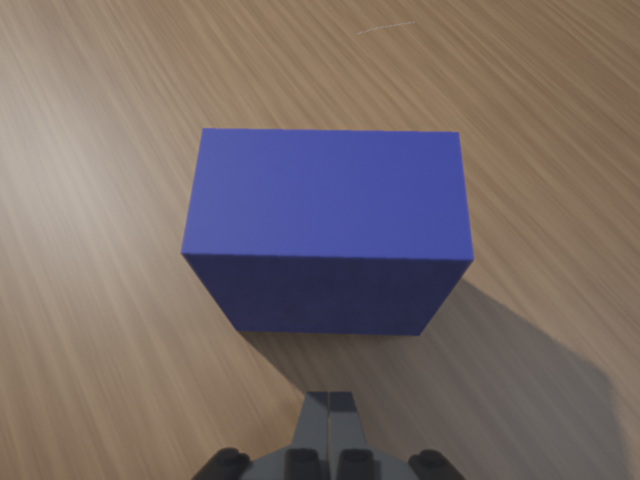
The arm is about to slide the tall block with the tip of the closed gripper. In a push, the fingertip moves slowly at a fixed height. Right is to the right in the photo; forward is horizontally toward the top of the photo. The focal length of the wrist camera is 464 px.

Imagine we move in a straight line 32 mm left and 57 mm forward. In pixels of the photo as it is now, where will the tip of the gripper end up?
[234, 246]

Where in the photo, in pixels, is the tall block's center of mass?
[328, 248]

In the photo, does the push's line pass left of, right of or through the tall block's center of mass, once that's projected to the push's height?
Left of it

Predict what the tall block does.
It slides, and turns clockwise by about 45° (seen from above).

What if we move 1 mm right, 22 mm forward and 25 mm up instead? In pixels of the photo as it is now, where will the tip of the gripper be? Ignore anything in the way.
[333, 328]
